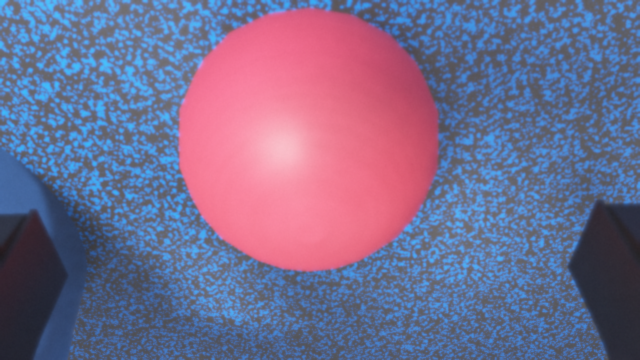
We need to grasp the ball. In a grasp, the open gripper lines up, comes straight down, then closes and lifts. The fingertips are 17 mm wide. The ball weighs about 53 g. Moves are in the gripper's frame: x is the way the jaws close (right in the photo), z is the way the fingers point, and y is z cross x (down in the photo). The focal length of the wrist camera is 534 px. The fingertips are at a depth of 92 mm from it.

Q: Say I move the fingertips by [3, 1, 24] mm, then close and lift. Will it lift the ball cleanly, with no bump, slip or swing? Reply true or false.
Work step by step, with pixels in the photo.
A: Open fingertips: [113, 164] and [550, 157]
Their height above the table: 34 mm
Way in: clear.
The fingers overlap it by 21 mm from their tips.
Width at the pads: 53 mm
Once gripped, the pads press on it about 10° from head-on.
Weight: about 53 g
Center of mass: [309, 141], 1 mm horizontally from the middle of where it's gripped
The pads can hold that.
Answer: true

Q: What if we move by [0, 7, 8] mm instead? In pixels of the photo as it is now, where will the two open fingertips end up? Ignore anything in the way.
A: [81, 239] and [552, 231]

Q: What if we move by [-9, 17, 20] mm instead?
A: [70, 230] and [481, 223]
